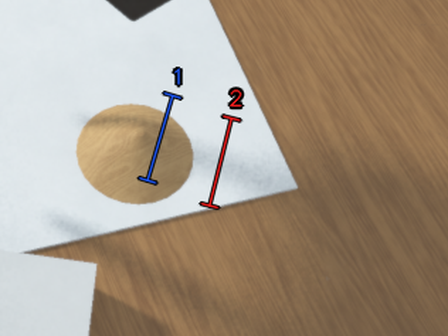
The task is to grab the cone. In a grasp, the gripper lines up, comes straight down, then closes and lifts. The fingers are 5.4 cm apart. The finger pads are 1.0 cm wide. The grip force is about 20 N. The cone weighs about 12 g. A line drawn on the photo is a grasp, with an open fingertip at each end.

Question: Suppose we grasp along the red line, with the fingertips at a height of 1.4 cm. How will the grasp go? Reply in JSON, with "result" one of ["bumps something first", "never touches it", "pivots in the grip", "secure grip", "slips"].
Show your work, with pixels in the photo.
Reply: Open fingertips: (209, 205) and (231, 118)
Way in: clear.
Between the pads: nothing. They close 2.8 cm to the side of it.
Answer: {"result": "never touches it"}
